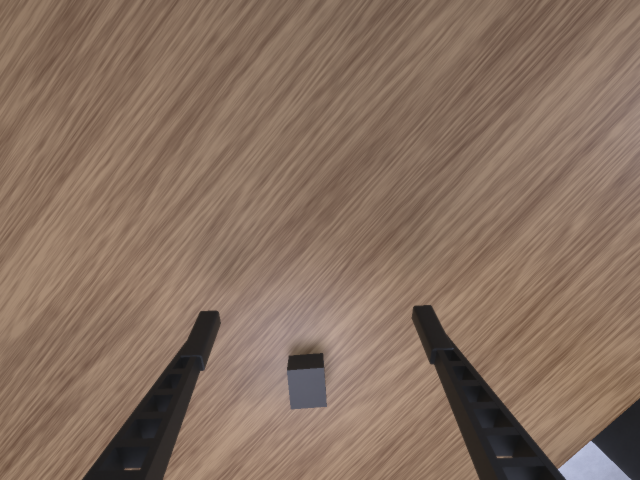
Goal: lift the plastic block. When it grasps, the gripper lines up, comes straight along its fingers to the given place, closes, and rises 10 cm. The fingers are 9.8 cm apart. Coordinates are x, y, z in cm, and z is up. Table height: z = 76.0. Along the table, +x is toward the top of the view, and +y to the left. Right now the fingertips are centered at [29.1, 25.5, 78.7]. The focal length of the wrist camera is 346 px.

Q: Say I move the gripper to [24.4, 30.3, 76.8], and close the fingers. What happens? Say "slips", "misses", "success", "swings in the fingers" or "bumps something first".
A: bumps something first
